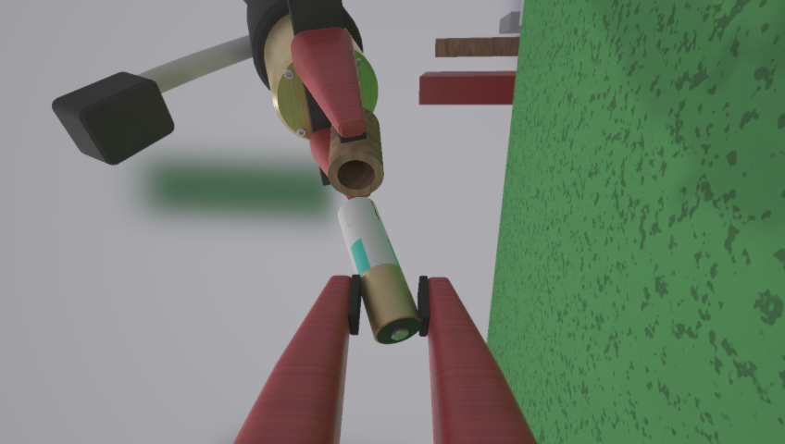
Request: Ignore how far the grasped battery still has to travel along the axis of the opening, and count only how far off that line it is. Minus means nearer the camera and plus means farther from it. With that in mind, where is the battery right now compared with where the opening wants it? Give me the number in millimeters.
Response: -5 mm
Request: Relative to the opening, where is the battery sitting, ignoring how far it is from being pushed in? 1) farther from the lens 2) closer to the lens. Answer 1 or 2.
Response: 2
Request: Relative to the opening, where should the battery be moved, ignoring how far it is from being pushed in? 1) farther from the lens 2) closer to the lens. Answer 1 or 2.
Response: 1
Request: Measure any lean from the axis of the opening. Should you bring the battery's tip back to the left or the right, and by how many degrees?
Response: The right, 13.1°
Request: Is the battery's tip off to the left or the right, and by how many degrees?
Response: The left, 13.1°
